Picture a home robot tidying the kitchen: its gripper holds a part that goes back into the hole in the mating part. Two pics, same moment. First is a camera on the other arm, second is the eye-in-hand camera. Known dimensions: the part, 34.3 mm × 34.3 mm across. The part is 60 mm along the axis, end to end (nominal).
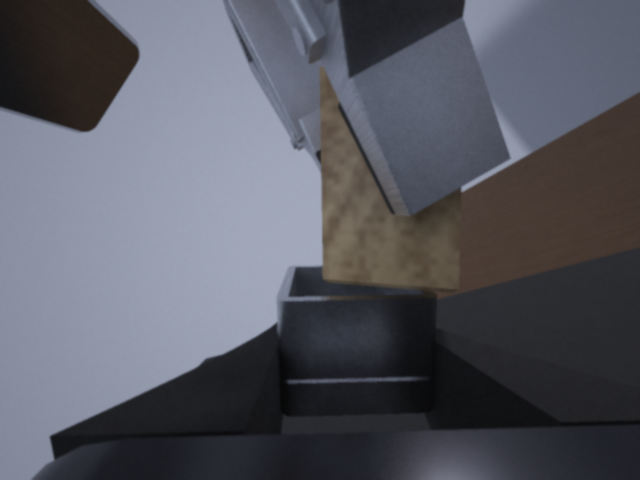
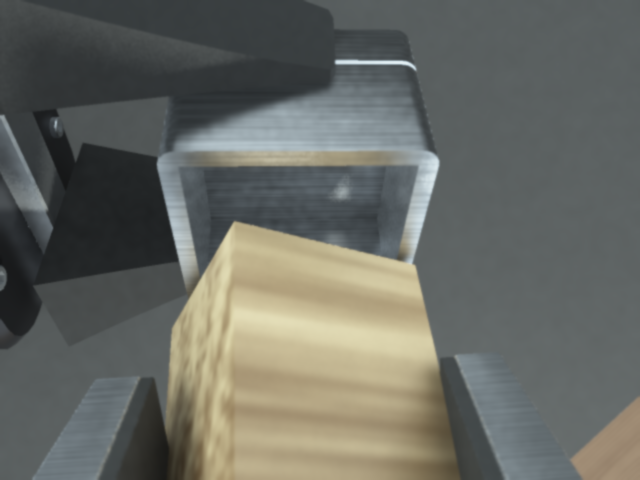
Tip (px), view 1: (392, 275)
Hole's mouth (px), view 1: (346, 277)
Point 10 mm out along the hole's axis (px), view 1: (346, 247)
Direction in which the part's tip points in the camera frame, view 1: [0.02, 1.00, 0.08]
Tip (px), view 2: (288, 292)
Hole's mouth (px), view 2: (298, 241)
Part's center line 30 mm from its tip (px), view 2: (299, 451)
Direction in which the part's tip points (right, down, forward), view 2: [-0.09, -0.78, 0.62]
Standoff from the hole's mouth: 1.0 mm
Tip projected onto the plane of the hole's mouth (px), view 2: (288, 288)
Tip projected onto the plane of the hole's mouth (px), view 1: (392, 278)
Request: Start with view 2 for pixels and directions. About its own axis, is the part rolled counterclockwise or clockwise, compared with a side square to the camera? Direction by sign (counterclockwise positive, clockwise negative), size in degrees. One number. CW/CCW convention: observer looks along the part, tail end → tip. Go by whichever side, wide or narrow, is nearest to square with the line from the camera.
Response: -26.7
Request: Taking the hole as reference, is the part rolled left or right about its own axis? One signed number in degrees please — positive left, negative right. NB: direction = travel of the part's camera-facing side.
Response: -24.4
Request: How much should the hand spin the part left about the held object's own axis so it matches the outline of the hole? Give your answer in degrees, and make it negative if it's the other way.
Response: +24.4
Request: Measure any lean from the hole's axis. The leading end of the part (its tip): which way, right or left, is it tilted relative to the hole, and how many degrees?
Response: Left, 2.4°
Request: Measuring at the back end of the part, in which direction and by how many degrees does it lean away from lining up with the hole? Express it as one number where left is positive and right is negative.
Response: -2.4°
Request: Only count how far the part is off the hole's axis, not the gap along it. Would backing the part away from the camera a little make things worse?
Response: Yes
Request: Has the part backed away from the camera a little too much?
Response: Yes
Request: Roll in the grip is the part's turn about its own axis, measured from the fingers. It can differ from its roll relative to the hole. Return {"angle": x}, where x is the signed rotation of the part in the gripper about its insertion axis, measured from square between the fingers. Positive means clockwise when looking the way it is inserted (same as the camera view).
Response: {"angle": 29.3}
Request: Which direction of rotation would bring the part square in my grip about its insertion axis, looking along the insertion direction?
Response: Counterclockwise
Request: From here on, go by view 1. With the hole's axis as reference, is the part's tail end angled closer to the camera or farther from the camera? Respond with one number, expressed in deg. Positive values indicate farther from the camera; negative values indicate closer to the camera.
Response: +2.3
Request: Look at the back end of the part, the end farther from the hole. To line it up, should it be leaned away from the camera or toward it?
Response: Toward it
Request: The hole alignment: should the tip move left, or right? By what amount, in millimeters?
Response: Left, 14.3 mm
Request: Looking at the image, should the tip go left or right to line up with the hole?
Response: Left
